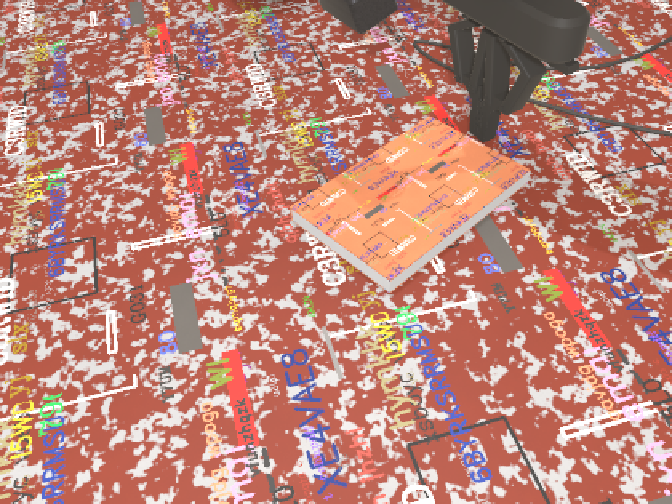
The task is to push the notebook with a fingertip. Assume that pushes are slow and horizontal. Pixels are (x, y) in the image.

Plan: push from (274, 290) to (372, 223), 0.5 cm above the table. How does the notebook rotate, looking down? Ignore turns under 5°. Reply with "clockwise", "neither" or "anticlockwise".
neither
